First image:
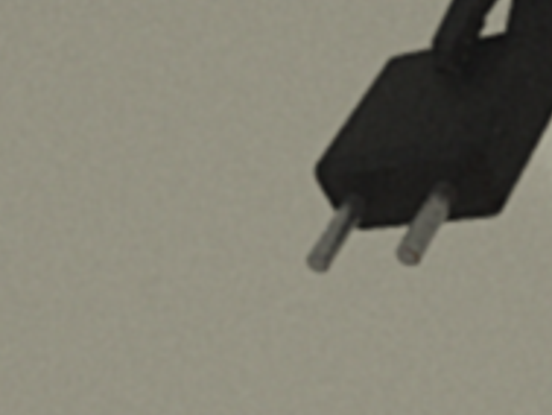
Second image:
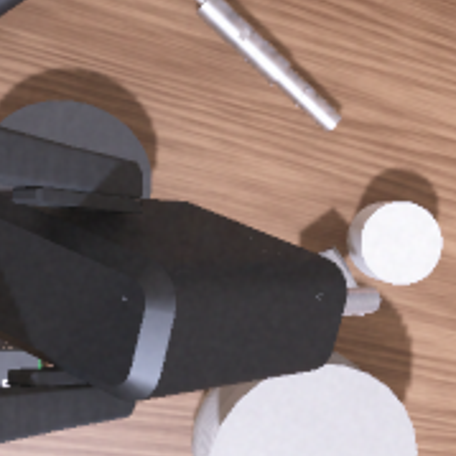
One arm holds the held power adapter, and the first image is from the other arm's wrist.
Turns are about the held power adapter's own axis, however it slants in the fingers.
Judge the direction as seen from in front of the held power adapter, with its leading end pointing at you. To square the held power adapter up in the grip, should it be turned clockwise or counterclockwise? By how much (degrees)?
Clockwise, 18°
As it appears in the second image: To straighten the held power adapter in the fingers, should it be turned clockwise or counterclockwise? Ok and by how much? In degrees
Counterclockwise, 18°
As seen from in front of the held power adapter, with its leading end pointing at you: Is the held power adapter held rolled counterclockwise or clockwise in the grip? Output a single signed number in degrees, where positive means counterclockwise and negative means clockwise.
18
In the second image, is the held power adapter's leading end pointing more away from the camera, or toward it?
Away
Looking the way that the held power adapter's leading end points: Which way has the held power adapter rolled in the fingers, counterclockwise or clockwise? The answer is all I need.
Clockwise
